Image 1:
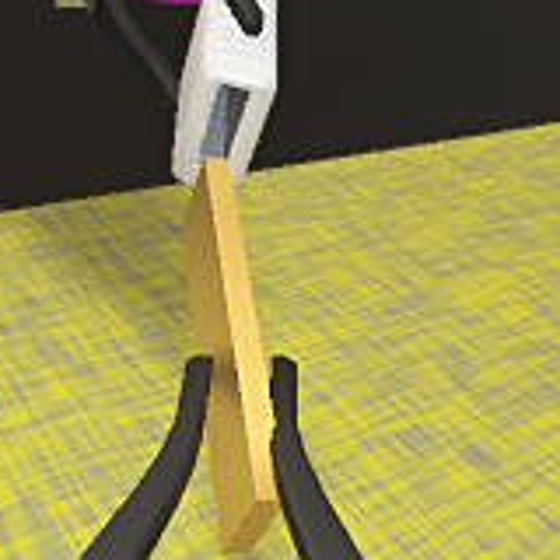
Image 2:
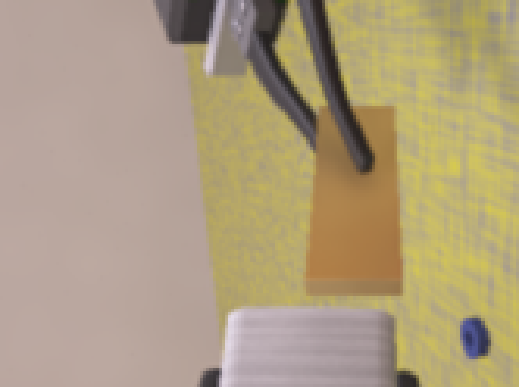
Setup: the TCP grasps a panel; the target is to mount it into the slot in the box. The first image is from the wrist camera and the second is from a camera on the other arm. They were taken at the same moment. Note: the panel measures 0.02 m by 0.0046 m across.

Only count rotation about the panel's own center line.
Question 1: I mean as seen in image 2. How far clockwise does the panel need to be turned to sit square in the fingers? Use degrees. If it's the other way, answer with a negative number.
18
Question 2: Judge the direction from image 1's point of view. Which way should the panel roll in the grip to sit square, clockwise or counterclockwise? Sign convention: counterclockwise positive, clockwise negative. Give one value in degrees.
18
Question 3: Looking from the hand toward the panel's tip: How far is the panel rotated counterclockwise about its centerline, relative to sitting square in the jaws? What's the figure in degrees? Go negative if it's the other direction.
-18
